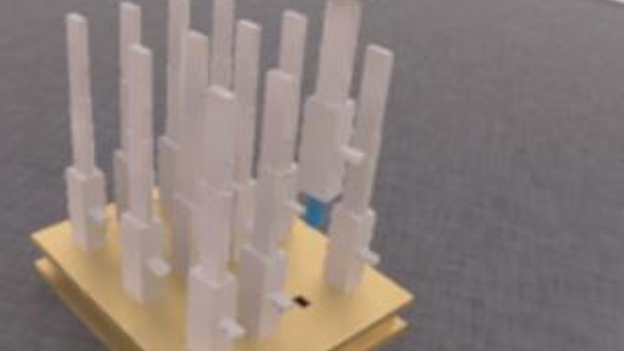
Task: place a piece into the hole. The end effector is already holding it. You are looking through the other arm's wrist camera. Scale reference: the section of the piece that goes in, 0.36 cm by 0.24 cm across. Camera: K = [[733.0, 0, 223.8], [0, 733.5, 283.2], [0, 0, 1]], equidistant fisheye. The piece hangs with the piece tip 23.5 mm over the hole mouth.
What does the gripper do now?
Turn the piece 10.4 degrees clockwise, as seen from its top. Then push it straight in.

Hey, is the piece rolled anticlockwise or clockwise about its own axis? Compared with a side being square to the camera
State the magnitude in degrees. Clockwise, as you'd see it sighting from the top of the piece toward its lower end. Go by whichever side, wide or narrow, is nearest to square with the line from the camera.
Can't tell exactly from this view: probably between 48.0 degrees clockwise and 5.0 degrees anticlockwise. I'd look again from closer, or from another side.
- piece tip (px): (313, 225)
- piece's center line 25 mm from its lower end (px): (327, 130)
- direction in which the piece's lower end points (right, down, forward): [-0.05, 0.77, 0.63]
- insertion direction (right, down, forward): [-0.05, 0.78, 0.63]
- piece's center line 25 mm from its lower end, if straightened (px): (326, 130)
